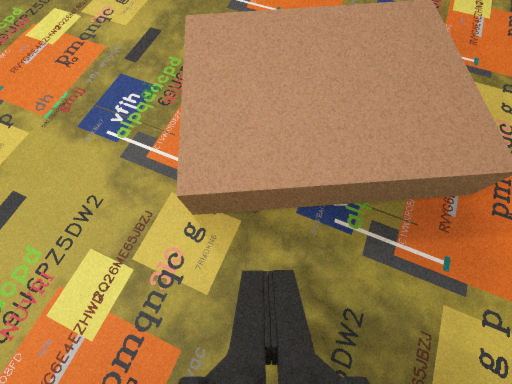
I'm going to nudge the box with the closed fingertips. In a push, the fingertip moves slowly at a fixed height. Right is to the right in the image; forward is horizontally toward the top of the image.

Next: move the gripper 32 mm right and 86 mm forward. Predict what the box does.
It slides along with almost no turn.
